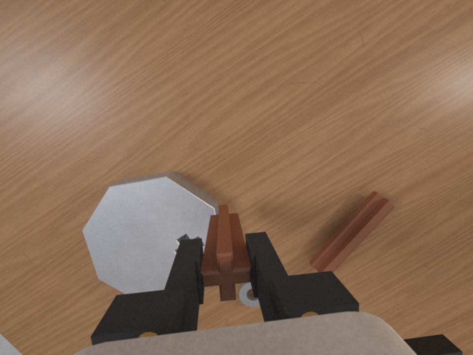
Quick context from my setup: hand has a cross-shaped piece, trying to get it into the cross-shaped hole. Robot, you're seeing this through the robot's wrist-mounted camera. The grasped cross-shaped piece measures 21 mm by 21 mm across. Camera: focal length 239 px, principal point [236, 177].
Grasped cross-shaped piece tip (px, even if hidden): [224, 217]
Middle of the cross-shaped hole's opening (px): [189, 248]
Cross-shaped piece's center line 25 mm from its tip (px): [224, 228]
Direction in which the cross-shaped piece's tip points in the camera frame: [-0.06, -0.12, 0.99]
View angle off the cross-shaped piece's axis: 16 deg
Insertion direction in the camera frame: [-0.02, -0.21, 0.98]
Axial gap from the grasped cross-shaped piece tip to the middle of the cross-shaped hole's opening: 9.0 mm
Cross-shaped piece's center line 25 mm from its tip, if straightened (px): [223, 232]
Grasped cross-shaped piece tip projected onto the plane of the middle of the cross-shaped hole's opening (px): [224, 213]
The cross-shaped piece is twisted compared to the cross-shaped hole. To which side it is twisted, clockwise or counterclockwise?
Clockwise
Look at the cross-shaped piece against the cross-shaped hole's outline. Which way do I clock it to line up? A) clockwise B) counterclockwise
B
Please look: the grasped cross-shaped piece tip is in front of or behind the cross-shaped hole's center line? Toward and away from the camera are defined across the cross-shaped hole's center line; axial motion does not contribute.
In front
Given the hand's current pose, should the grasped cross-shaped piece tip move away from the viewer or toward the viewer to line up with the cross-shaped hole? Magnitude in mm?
36.9 mm away
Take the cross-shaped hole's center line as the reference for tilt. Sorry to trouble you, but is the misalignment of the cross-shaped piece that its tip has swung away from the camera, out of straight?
Yes
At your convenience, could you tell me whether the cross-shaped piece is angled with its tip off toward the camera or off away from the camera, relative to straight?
Away
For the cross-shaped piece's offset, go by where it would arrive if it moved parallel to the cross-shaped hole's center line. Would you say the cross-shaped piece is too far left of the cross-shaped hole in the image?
No
